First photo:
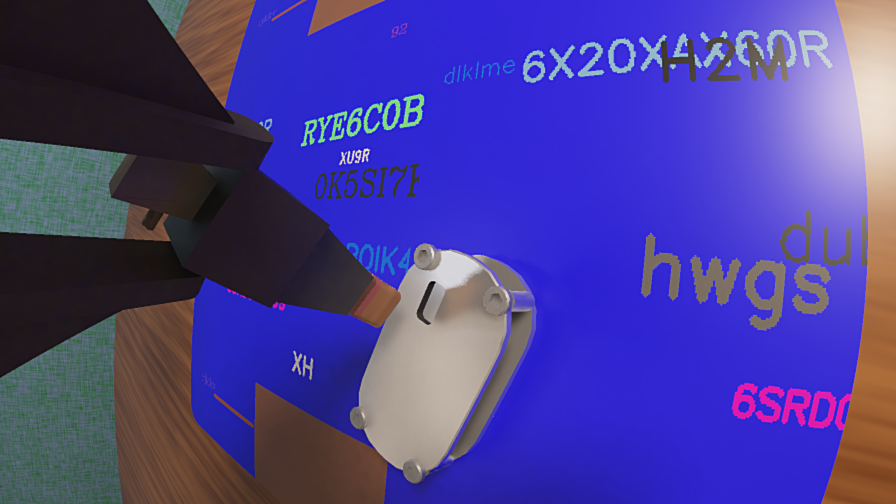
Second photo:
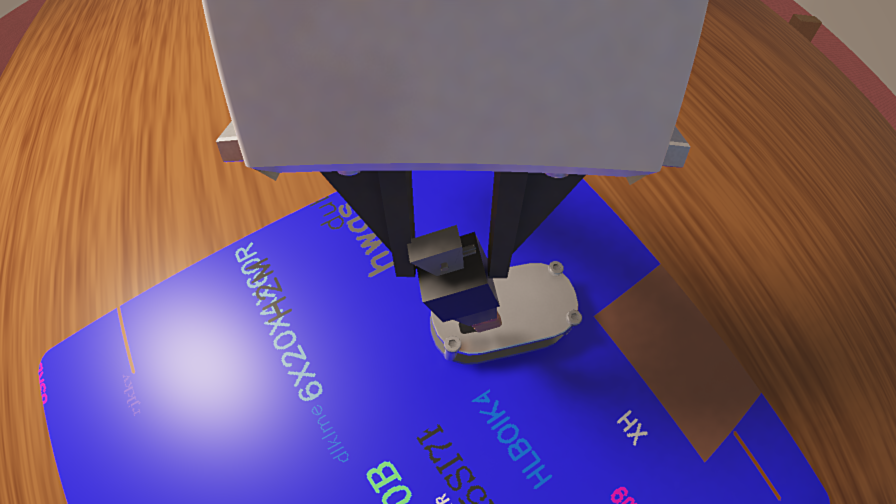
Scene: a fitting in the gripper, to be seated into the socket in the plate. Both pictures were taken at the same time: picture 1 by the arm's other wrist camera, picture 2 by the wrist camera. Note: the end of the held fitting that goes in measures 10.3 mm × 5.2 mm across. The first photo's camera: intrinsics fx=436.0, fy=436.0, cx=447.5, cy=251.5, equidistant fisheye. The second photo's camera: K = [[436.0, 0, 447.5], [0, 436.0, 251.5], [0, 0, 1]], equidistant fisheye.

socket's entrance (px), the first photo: [430, 302]
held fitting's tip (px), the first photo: [385, 307]
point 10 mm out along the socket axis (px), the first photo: [403, 302]
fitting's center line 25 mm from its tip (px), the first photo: [318, 269]
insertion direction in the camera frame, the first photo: [0.59, 0.11, 0.80]
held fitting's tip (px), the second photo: [488, 323]
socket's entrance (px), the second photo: [472, 325]
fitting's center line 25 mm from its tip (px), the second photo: [473, 302]
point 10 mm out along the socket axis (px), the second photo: [475, 316]
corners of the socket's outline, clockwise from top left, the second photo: [457, 321], [483, 316], [487, 329], [461, 334]
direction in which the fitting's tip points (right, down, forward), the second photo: [0.27, 0.43, 0.86]
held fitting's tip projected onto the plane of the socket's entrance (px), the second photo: [484, 333]
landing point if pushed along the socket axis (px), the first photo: [413, 308]

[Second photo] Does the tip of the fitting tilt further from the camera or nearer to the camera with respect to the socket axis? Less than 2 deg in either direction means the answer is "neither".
further

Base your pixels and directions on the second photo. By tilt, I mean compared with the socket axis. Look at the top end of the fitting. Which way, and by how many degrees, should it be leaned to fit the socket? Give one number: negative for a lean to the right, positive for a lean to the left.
-17°

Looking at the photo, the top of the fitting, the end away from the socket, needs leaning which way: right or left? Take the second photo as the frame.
right

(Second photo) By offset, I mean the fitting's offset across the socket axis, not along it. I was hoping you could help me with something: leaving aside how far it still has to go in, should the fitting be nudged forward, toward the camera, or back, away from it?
back

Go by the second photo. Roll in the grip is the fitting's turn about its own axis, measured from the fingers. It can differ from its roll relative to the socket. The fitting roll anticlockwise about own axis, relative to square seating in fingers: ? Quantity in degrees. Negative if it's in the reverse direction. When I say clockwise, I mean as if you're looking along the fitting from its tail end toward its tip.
12

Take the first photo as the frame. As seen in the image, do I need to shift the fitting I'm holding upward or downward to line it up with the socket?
upward
